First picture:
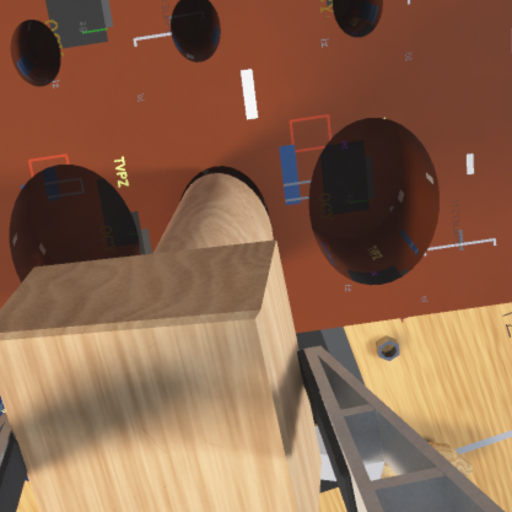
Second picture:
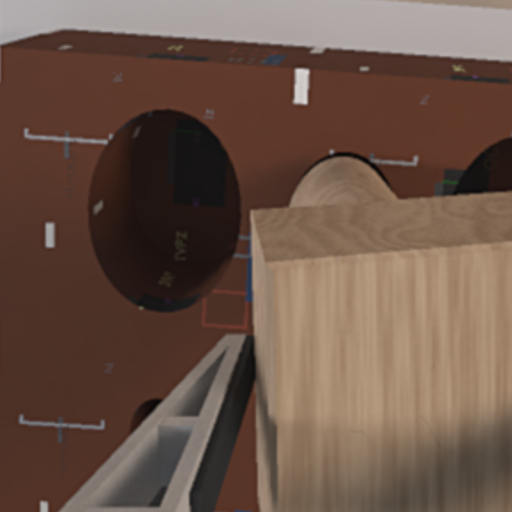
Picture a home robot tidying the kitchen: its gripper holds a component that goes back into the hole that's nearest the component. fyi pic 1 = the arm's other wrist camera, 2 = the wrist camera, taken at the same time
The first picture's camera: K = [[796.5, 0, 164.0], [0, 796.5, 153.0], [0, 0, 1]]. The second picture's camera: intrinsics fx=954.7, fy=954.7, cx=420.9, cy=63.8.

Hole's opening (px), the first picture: (223, 226)
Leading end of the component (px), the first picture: (225, 233)
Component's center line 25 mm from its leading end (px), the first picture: (210, 275)
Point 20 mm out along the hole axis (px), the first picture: (230, 254)
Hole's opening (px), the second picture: (342, 224)
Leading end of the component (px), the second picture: (341, 231)
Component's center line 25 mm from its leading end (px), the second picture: (360, 266)
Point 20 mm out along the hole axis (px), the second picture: (336, 251)
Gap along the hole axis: 5 mm
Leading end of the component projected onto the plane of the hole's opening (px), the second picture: (342, 224)
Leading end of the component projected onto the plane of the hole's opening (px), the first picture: (223, 226)

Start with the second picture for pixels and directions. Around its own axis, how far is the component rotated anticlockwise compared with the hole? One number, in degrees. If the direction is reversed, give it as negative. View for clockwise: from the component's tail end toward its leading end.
+4

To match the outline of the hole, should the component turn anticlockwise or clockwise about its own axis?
Clockwise

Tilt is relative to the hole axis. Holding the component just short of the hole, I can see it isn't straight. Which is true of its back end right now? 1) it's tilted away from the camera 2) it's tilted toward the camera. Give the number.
2

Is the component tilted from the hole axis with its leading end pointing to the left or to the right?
Left

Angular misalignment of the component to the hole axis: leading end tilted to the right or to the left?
Left
